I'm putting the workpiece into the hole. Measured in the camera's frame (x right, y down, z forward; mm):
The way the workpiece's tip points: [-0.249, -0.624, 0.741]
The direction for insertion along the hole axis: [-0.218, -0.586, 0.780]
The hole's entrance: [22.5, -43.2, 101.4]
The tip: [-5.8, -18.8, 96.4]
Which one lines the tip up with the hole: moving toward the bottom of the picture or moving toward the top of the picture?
up
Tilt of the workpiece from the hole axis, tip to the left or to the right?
left
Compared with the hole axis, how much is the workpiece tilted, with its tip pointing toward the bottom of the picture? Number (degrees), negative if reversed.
-3
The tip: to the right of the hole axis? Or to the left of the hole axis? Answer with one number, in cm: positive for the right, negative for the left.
-3.17
